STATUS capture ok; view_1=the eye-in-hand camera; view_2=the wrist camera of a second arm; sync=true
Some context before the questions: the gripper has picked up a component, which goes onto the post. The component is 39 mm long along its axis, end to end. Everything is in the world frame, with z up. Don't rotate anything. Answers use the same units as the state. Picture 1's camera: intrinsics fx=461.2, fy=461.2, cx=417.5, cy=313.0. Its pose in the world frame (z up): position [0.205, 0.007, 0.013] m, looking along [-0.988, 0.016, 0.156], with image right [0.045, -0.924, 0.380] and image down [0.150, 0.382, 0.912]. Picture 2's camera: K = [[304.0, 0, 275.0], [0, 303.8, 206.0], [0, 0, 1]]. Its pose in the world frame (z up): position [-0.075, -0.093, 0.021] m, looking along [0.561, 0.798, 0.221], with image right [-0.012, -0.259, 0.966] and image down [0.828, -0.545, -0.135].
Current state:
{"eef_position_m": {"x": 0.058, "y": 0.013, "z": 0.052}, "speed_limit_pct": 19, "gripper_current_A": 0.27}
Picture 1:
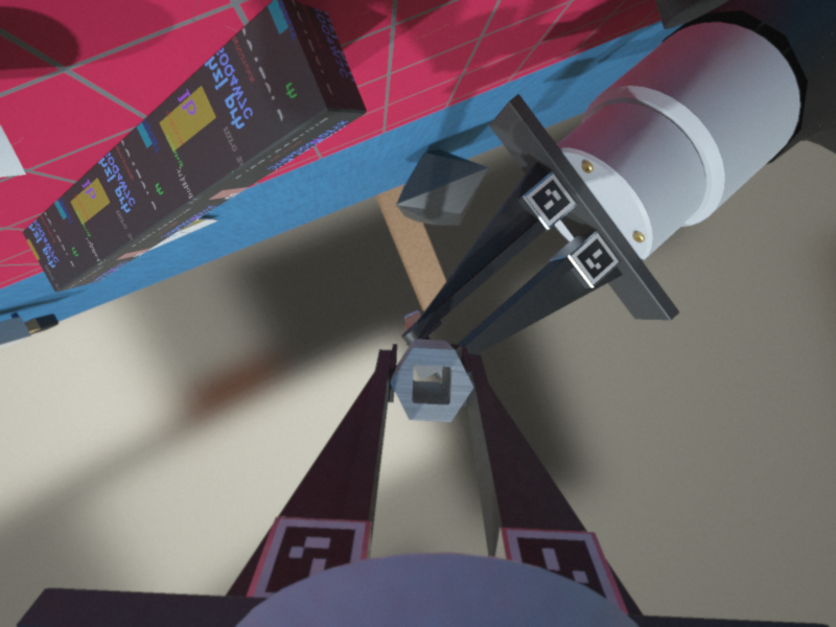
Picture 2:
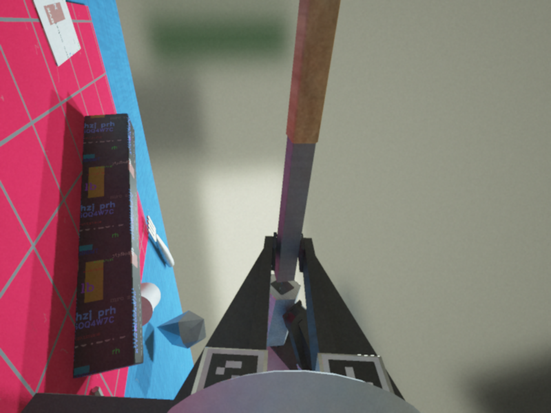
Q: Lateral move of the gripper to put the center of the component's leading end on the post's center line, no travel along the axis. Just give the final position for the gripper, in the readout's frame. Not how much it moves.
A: {"x": 0.058, "y": 0.013, "z": 0.052}

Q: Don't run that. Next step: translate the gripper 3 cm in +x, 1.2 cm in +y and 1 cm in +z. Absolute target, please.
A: {"x": 0.088, "y": 0.025, "z": 0.062}
